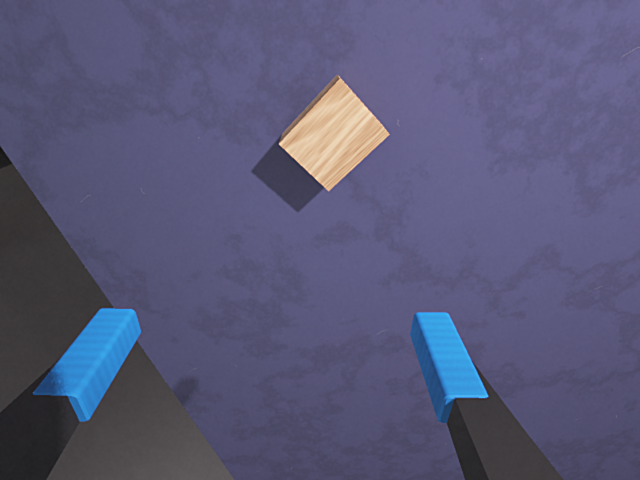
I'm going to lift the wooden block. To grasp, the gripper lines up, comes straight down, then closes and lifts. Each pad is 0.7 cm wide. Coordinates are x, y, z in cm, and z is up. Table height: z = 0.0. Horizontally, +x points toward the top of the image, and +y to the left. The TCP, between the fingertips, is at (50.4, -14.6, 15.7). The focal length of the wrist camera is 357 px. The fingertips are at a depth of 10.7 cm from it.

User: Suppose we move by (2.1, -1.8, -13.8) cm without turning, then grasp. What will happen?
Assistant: It's held firmly, and lifts cleanly.

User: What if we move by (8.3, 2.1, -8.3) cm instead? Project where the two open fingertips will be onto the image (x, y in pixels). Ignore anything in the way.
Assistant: (123, 9) and (334, 15)

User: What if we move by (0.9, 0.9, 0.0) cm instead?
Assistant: (97, 297) and (382, 300)
